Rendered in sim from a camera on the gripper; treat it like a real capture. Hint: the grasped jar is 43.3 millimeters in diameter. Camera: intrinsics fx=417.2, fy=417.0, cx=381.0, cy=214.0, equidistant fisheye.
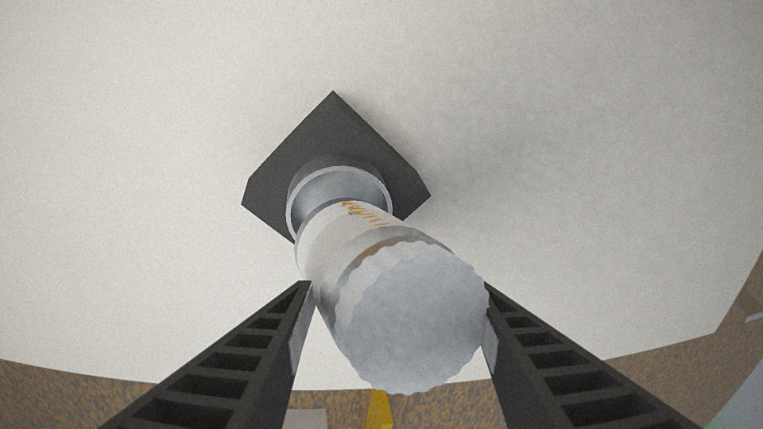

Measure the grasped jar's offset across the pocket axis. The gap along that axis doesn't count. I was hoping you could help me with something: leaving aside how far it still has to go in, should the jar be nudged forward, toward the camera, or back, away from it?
forward

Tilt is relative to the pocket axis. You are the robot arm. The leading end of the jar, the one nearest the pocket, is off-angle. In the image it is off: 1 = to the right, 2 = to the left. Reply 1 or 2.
2

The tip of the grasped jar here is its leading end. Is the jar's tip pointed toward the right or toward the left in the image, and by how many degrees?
Toward the left, 12°

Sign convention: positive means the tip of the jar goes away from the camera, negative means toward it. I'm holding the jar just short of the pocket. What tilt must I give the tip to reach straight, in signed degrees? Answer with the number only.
-16

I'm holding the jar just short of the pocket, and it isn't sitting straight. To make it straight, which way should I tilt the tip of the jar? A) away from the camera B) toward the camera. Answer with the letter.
B

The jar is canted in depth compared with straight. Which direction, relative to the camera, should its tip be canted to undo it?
Toward the camera
